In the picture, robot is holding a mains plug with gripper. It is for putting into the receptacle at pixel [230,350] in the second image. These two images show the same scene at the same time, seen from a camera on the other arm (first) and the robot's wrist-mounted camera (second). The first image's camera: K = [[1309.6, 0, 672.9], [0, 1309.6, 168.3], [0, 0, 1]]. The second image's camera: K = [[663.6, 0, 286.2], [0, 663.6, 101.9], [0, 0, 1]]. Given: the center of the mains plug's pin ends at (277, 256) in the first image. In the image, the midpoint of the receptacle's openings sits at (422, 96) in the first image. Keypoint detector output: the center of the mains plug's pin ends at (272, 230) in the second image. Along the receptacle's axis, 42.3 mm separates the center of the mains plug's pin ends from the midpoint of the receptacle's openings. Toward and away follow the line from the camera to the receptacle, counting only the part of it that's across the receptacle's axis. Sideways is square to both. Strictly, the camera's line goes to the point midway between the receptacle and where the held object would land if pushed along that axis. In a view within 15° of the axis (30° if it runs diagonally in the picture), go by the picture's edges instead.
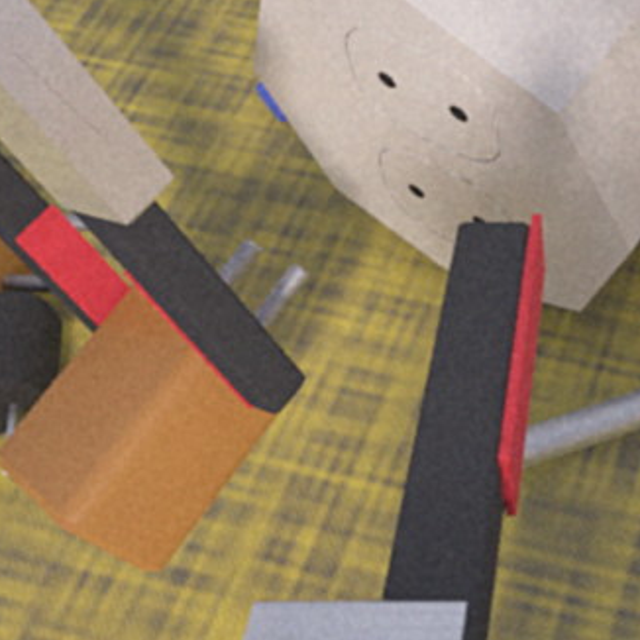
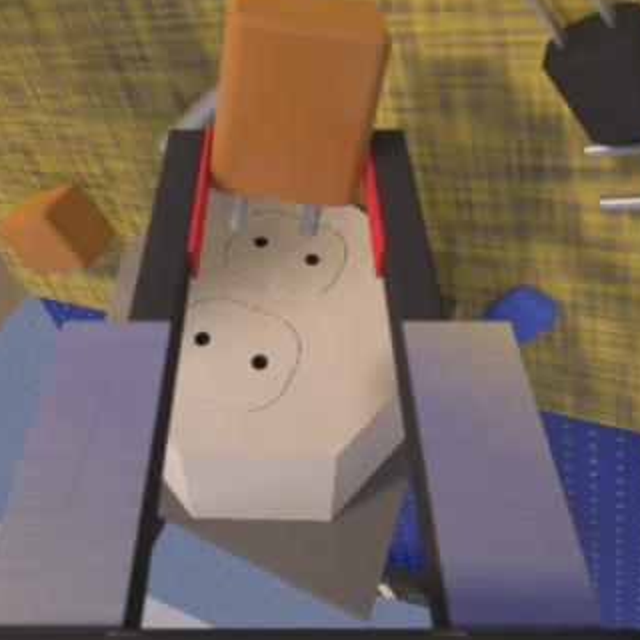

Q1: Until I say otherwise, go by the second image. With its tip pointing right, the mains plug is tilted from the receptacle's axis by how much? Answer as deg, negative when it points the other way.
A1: -9
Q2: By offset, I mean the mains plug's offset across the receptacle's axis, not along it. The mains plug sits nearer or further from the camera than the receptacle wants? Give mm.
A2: Further, 7.3 mm.
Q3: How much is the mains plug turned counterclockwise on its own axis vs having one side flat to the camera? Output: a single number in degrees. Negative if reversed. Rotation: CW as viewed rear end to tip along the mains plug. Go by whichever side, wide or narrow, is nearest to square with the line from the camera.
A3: 6
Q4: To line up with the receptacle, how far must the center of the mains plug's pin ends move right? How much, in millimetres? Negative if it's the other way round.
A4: -13.6
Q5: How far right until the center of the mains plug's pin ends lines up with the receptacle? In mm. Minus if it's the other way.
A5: -13.6
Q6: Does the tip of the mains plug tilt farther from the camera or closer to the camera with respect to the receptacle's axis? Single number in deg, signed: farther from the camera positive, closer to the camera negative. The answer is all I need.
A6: -10
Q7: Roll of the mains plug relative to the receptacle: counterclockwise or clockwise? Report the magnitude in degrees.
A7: 24 degrees counterclockwise
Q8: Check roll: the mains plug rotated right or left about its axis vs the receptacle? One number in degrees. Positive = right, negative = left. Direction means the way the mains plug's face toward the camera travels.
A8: 24
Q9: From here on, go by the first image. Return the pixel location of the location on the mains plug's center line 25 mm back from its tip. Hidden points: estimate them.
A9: (199, 356)
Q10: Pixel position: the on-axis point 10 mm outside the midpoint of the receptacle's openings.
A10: (394, 128)
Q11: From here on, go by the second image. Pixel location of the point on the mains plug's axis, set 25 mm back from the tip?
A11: (286, 150)
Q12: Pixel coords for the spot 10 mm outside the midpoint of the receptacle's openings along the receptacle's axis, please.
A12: (228, 330)
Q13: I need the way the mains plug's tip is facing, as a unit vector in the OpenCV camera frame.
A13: [-0.14, 0.88, 0.44]
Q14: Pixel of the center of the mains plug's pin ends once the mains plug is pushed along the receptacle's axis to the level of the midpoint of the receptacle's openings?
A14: (274, 325)
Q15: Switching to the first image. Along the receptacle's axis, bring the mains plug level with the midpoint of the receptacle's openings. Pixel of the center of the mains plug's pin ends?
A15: (401, 120)
